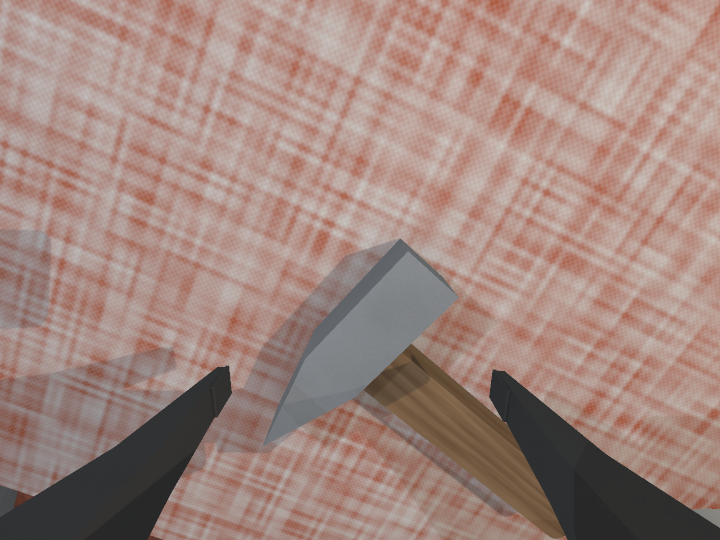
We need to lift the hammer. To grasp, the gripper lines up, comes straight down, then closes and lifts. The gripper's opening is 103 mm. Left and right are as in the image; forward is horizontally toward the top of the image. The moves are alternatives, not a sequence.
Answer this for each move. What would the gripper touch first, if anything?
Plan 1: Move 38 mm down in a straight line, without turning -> Nothing
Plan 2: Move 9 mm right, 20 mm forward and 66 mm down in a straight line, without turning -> The table
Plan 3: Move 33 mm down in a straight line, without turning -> Nothing
